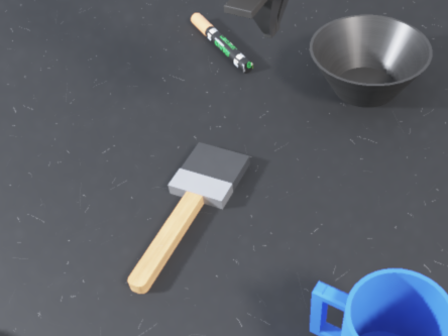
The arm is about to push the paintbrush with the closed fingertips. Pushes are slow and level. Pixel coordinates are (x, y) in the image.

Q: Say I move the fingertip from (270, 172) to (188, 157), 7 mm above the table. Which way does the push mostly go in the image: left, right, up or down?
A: left

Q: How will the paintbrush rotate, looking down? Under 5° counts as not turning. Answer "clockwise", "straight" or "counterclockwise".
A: counterclockwise
